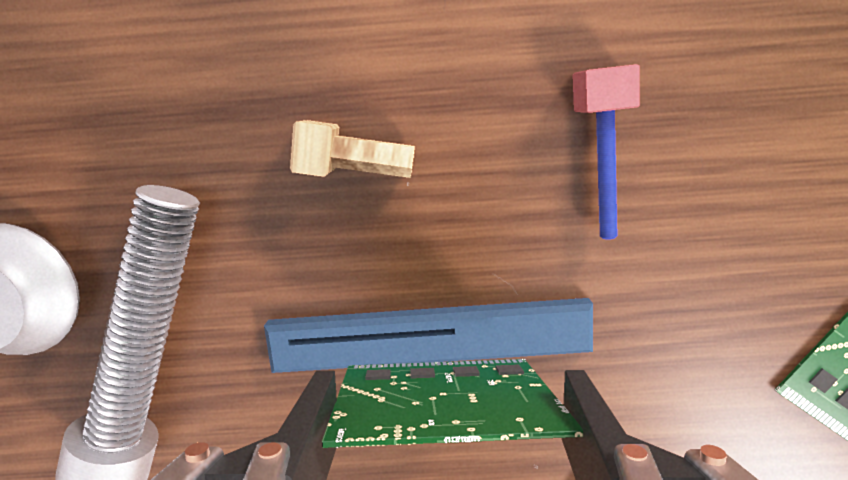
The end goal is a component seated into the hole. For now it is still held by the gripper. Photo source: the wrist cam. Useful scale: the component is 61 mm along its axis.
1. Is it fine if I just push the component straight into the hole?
Not yet. Swing the component's tail end 11° to the far side, pivoting on its leading end. Roll it 3° counterclockwise, as seen from its tail end. Move the component 24.3 mm left and 1.4 mm to the near side. Then slide it straight in.

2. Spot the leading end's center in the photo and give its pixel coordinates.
(437, 364)

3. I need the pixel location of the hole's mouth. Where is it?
(371, 337)

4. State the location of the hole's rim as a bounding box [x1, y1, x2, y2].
[288, 328, 454, 345]

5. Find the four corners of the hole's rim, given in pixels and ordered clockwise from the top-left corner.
(288, 339), (454, 328), (454, 334), (289, 345)

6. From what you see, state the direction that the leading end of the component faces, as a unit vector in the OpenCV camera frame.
[-0.04, -0.05, 1.00]

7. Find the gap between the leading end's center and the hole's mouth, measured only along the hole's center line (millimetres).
13.4

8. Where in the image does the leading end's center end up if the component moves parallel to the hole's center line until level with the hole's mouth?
(436, 347)
